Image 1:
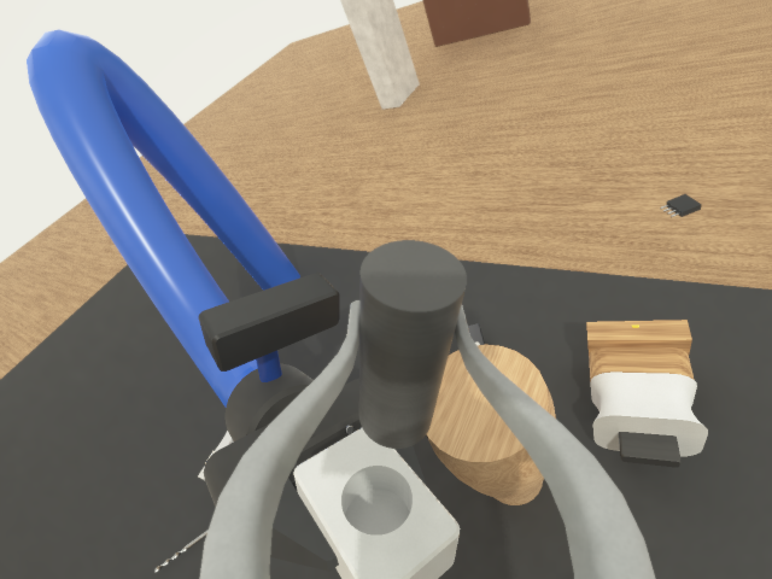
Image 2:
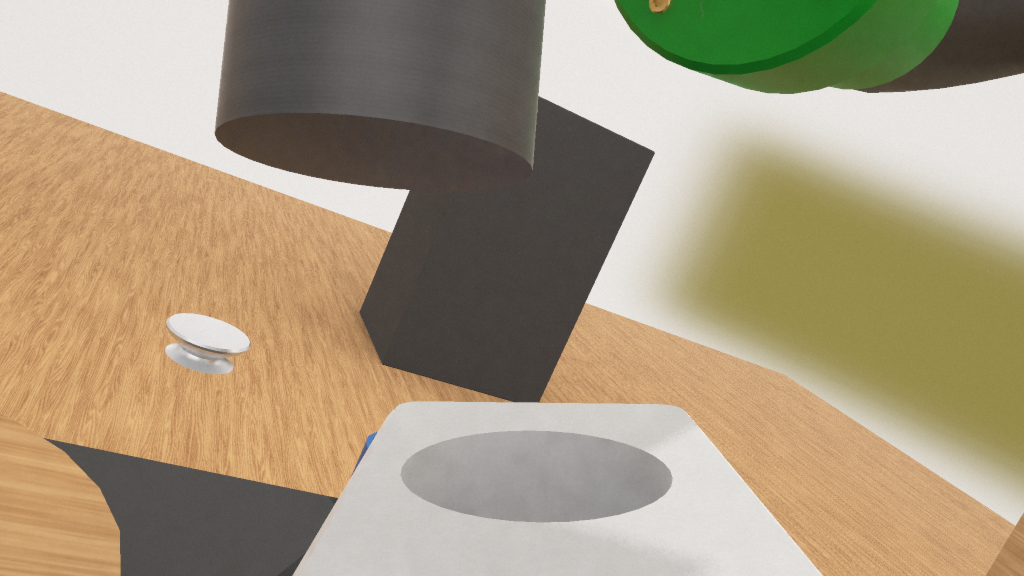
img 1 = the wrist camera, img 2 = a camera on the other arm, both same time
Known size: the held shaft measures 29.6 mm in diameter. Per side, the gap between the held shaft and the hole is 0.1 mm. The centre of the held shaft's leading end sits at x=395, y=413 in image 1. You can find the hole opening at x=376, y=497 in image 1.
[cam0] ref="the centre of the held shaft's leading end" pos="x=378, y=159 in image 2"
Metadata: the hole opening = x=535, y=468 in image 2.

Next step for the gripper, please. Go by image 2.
Tilt the held shaft's back end 4.5° left and 9.9° towards the camera, pivoting on its tip. Shift the held shaft 16 mm right and 8 mm away from the camera. Then push it straight in.
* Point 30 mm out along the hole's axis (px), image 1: x=376, y=454
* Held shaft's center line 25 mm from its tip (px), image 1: x=399, y=378
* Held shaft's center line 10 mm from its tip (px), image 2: x=388, y=57
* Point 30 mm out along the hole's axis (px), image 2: x=540, y=197
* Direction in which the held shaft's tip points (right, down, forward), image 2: [-0.08, 0.99, -0.07]
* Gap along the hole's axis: 33 mm
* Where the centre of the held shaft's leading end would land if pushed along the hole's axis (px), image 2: x=380, y=495
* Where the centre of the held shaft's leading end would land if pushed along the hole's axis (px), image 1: x=394, y=462
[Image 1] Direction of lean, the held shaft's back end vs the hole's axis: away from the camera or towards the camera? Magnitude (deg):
10.4° towards
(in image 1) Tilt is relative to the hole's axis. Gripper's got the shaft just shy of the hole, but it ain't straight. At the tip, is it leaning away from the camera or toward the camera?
Away
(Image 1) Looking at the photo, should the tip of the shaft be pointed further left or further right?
It should be pointed further right.
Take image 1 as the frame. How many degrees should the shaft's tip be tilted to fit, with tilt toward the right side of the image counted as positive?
2.8°
